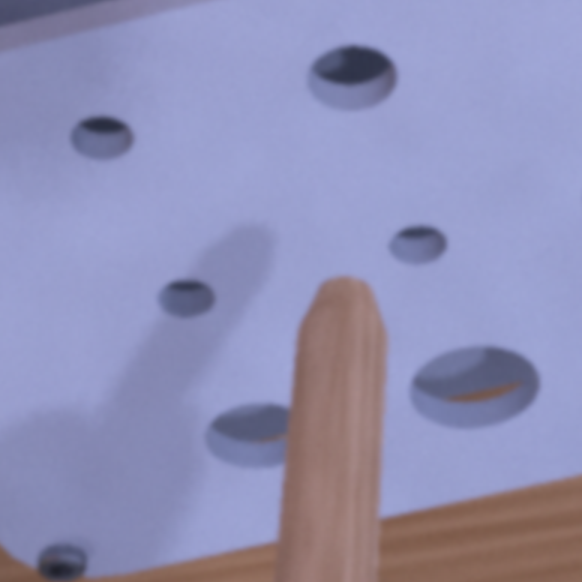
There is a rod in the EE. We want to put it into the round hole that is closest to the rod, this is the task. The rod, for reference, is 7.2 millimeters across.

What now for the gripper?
Swing the rod's tail end 5.6° right, pivoting on its tip. Move the rod 1.6 mm right. Then slide it straight in.
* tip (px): (345, 294)
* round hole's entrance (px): (352, 78)
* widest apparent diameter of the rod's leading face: 57 px
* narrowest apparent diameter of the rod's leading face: 37 px
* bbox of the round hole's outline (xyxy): [307, 45, 397, 110]
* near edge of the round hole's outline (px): (350, 45)
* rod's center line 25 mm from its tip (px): (325, 573)
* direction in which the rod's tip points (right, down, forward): [0.01, -0.64, 0.77]
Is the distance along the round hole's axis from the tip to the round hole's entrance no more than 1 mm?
no
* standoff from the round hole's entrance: 25.0 mm
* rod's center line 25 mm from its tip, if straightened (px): (360, 570)
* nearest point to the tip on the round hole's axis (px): (365, 294)
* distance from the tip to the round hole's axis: 1.6 mm
